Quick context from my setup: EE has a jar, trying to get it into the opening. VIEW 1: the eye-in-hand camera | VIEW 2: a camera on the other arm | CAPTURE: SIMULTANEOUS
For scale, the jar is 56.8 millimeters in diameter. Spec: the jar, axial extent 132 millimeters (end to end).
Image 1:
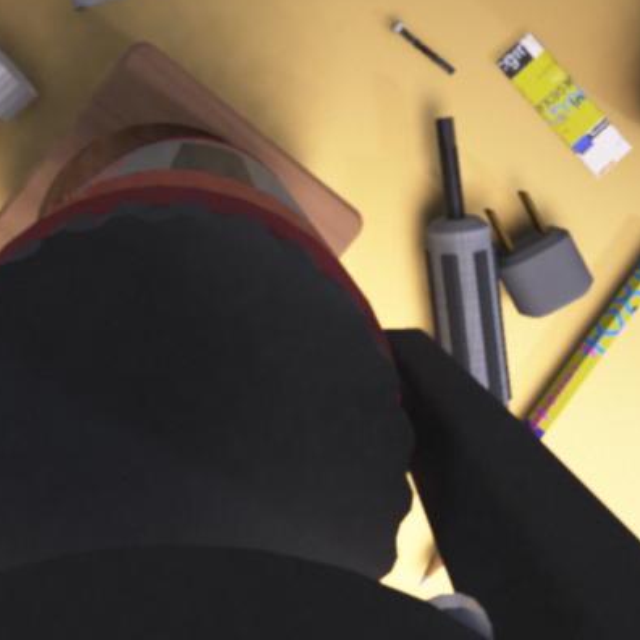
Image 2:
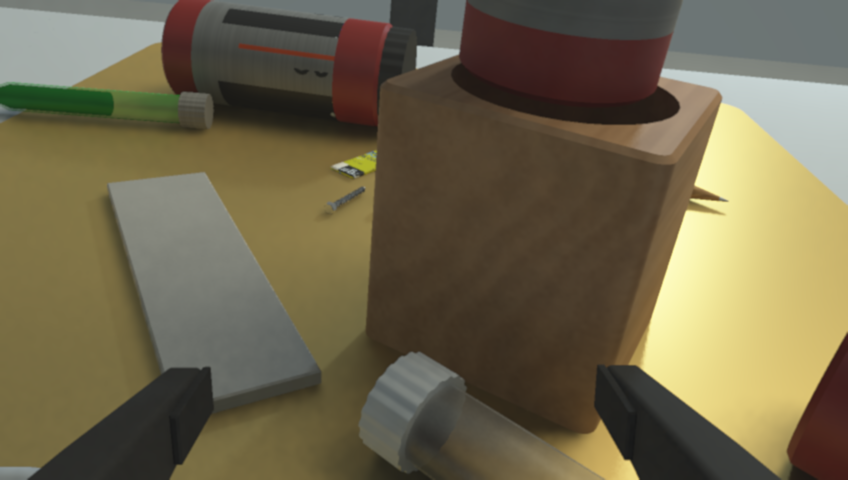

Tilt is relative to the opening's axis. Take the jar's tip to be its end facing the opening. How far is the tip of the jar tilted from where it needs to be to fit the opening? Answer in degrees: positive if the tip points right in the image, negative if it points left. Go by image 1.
+2.6°

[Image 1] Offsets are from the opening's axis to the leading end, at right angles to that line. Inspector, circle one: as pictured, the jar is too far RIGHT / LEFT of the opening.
Right

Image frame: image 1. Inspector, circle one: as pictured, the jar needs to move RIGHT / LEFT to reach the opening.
Left
